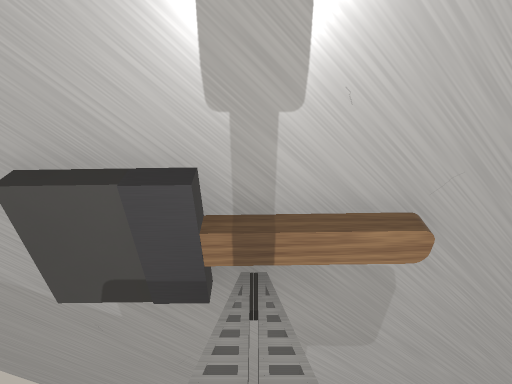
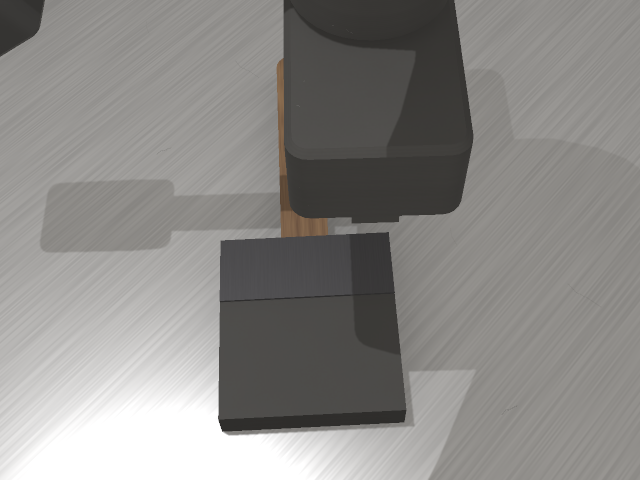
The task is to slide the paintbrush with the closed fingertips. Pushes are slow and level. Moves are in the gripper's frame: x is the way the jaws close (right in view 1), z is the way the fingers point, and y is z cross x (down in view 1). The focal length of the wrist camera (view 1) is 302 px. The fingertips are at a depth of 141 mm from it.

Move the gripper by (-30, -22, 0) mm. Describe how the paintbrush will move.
It slides along with almost no turn.

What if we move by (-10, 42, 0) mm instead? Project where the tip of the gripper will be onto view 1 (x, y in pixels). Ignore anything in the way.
(234, 330)
